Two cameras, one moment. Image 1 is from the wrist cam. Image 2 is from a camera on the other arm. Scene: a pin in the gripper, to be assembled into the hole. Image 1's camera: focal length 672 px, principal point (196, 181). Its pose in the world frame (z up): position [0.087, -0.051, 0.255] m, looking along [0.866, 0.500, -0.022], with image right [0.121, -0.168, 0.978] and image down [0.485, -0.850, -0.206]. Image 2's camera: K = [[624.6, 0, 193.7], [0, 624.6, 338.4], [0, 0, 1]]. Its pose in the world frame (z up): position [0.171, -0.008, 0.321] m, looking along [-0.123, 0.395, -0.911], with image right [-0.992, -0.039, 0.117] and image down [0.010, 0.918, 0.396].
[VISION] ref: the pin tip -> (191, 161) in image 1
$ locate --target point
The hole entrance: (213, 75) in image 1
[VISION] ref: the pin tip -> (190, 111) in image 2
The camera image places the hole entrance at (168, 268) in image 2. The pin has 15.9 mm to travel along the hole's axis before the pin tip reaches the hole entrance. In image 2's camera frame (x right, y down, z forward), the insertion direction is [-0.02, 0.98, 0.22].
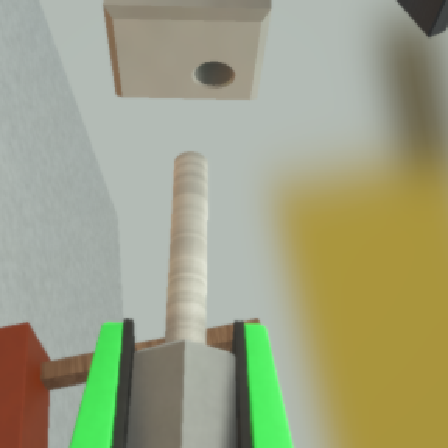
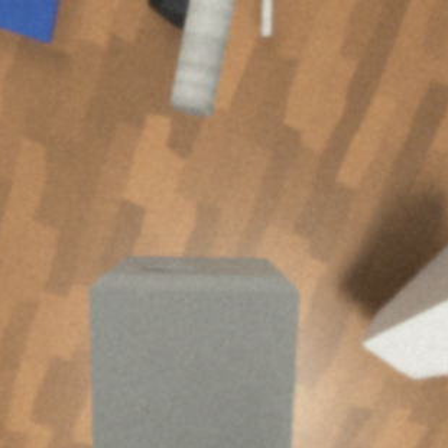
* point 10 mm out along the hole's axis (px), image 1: (213, 133)
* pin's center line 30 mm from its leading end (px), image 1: (184, 377)
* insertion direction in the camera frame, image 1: [0.02, -0.87, 0.49]
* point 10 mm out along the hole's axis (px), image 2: (169, 168)
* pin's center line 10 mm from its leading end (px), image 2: (211, 8)
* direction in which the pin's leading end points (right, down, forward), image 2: [-0.21, 0.96, 0.21]
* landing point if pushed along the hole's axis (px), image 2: (188, 265)
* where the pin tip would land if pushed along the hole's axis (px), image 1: (193, 66)

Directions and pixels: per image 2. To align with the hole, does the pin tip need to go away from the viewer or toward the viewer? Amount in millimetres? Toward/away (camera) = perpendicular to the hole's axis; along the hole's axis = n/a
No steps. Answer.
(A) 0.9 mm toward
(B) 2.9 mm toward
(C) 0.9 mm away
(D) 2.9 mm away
B

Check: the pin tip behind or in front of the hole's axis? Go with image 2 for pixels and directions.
behind

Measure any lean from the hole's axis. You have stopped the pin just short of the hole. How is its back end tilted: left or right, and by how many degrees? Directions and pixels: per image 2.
Right, 10.9°

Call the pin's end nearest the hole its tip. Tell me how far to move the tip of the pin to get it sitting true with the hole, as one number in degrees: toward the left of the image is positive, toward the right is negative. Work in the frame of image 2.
-10.9°
